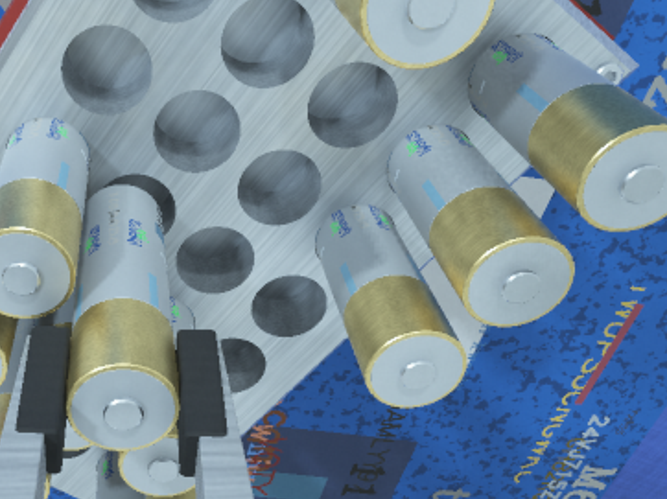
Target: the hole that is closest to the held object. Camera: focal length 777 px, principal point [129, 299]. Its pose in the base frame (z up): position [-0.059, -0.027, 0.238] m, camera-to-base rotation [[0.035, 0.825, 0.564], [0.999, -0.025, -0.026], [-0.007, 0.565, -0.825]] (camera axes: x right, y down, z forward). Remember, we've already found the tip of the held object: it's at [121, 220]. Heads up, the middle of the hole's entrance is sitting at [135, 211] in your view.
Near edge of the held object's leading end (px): [122, 183]
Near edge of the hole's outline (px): [135, 174]
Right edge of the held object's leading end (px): [161, 220]
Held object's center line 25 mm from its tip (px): [122, 278]
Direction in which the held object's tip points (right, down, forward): [-0.01, -0.55, 0.84]
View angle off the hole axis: 28°
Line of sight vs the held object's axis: 27°
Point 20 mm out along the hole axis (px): [134, 256]
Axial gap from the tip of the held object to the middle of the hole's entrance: 1.7 mm
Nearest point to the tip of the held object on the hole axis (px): [135, 215]
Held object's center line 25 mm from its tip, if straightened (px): [119, 280]
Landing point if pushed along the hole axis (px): [121, 217]

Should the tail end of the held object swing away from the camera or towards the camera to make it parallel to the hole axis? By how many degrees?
1° away

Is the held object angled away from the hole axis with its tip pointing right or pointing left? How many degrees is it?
1° left

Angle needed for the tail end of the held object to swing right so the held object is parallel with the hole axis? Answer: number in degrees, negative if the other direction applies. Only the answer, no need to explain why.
-1

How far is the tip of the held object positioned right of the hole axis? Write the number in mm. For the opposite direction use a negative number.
-3.0

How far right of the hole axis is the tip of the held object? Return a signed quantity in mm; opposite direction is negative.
-3.0

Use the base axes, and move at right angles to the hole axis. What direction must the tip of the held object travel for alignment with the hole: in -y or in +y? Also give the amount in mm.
3.1 mm +y

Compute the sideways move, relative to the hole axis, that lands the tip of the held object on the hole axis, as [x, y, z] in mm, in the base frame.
[-1.3, 3.1, 0.0]

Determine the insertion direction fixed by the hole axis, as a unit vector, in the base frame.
[0.00, 0.00, -1.00]

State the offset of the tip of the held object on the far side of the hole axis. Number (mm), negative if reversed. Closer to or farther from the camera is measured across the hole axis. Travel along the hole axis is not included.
1.5

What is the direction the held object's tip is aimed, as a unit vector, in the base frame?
[0.02, -0.02, -1.00]

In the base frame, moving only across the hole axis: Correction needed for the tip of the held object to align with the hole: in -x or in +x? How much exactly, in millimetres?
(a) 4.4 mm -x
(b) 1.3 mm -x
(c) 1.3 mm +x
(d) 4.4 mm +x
b
